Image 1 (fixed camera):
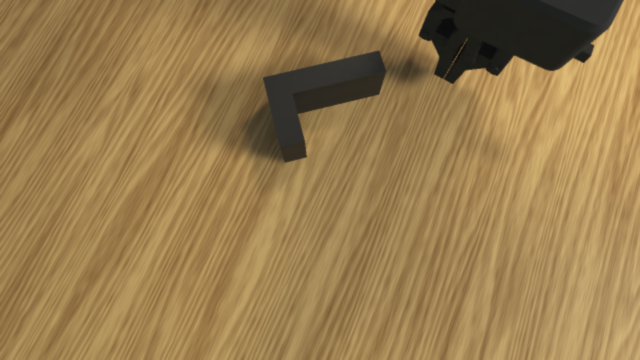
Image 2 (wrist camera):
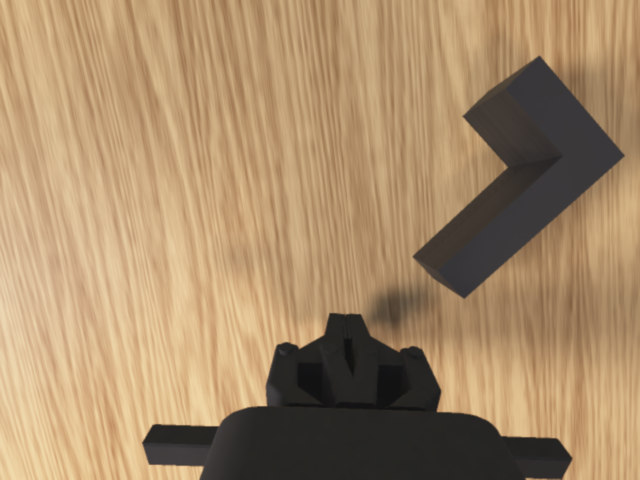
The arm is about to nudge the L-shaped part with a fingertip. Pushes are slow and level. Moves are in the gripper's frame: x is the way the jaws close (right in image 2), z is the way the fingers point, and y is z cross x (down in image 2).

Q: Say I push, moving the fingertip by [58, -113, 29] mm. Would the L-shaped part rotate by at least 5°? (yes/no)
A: yes

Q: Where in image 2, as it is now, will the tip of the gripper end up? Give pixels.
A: [508, 47]

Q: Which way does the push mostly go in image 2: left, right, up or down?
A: up

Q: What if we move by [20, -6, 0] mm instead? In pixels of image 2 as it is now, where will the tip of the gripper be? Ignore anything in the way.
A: [392, 326]

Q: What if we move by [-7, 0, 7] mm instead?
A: [328, 325]
